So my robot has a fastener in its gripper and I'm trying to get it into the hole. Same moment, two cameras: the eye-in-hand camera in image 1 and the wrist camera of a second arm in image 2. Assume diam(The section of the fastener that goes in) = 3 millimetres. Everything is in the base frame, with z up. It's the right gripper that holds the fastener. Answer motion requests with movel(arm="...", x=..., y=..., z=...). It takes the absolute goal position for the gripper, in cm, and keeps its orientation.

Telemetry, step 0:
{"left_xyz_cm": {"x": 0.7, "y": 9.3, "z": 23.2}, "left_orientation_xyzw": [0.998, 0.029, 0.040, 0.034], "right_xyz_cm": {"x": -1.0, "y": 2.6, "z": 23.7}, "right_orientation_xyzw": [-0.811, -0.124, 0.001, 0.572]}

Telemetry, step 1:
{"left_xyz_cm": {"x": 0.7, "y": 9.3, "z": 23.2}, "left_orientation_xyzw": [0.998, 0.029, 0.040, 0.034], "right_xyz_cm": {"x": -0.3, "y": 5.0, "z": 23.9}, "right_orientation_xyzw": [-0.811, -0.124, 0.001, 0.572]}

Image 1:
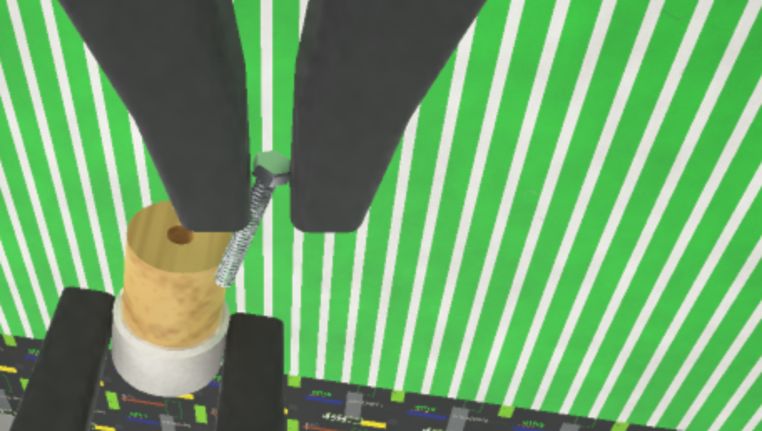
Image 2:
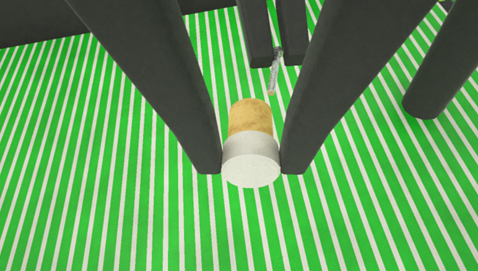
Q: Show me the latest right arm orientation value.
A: [-0.811, -0.124, 0.001, 0.572]
